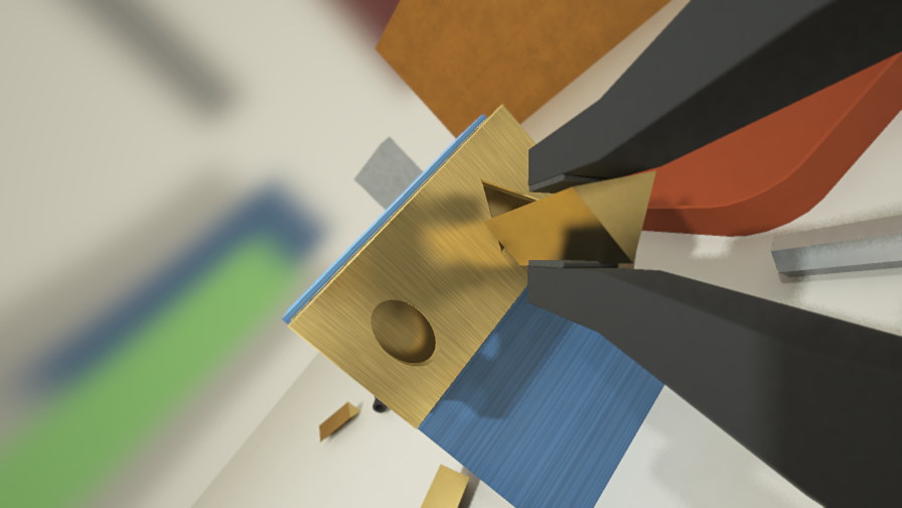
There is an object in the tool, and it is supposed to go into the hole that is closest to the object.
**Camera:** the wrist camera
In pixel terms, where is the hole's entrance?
[510, 211]

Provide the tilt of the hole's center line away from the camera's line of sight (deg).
31°

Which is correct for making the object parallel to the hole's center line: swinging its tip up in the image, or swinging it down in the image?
up

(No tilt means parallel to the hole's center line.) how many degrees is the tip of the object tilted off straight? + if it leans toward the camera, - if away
-7°

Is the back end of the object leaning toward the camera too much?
Yes

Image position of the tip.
[513, 232]

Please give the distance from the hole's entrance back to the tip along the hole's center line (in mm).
1.4 mm

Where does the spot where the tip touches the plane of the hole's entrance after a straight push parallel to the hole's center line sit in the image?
[510, 233]

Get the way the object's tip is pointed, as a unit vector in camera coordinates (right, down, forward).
[-0.24, 0.04, 0.97]

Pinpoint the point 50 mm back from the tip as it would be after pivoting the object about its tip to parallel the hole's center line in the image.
[629, 212]

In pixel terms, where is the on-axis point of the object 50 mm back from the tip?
[606, 210]

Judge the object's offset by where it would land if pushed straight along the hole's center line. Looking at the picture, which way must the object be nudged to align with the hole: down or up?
Up

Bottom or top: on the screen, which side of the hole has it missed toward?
bottom

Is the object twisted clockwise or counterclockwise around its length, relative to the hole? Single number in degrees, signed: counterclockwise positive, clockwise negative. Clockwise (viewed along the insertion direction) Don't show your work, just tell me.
25

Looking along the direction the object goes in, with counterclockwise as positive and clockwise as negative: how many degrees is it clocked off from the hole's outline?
25°
